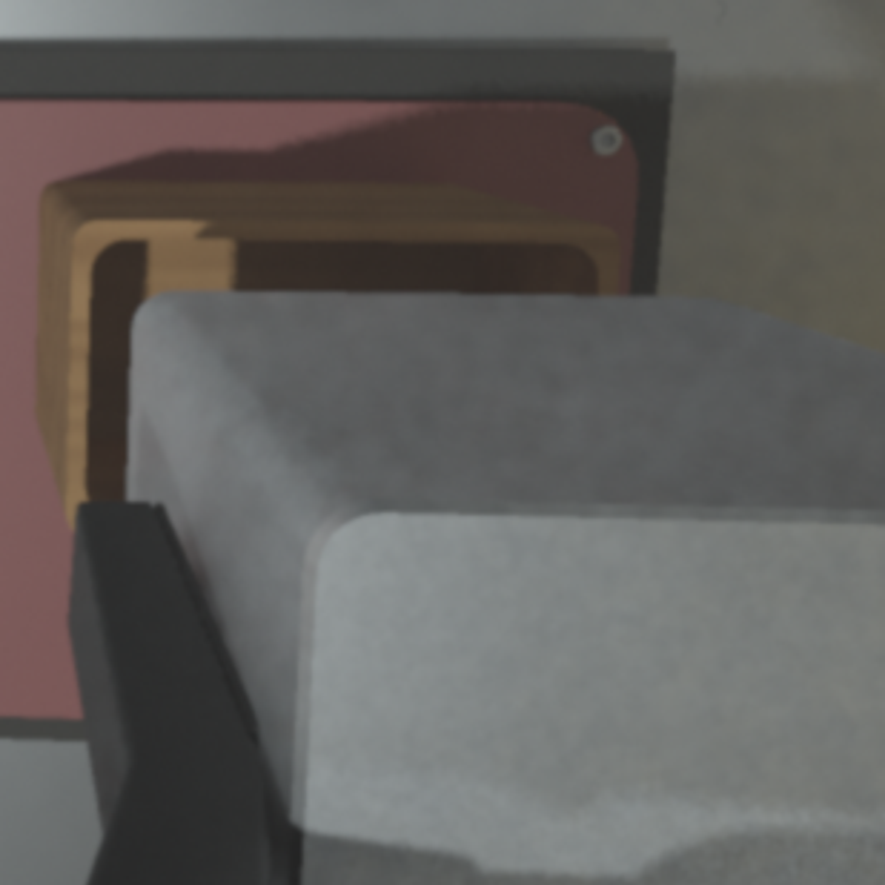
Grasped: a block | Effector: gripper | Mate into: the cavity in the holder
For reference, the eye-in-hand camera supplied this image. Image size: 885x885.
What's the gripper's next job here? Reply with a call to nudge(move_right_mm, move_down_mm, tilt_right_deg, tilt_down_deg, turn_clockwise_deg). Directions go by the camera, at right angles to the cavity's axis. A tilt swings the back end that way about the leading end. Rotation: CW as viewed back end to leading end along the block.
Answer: nudge(0.0, -0.2, 0, 0, 0)

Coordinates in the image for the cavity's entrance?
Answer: (336, 385)

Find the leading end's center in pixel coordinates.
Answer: (424, 462)

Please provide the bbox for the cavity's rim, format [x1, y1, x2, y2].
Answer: [83, 238, 601, 532]

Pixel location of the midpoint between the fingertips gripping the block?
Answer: (531, 566)

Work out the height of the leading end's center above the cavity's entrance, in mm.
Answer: 30.3

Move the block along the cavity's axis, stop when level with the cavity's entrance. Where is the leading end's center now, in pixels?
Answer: (335, 387)

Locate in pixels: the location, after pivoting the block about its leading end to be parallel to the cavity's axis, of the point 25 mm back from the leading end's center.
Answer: (533, 553)
